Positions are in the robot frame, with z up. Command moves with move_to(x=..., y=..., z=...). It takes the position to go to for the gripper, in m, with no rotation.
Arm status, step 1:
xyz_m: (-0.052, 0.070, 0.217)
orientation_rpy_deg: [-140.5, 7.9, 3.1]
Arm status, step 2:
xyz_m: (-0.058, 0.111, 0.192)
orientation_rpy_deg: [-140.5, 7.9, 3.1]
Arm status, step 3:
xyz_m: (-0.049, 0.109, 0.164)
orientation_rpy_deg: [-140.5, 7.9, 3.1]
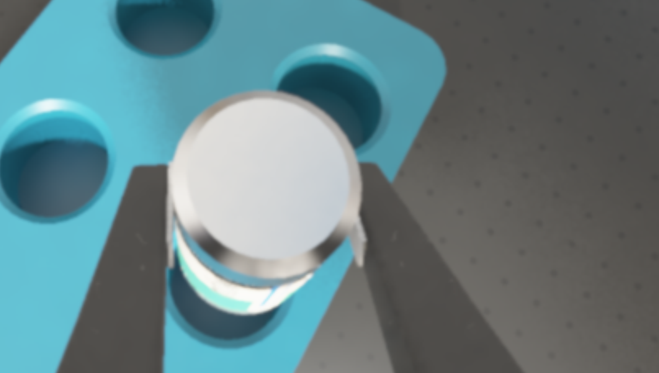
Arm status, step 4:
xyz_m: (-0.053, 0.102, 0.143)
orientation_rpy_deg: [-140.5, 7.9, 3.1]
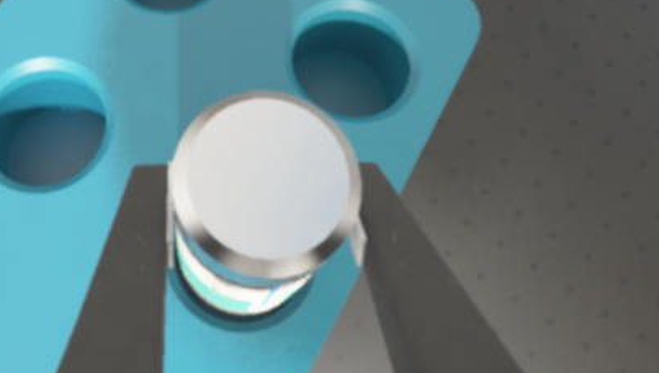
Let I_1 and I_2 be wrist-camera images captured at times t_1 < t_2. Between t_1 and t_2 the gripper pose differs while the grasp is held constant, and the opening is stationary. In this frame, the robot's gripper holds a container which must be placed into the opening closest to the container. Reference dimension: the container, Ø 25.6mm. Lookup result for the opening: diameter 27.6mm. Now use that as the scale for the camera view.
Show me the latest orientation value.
[-140.5, 7.9, 3.1]

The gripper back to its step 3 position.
move_to(x=-0.049, y=0.109, z=0.164)
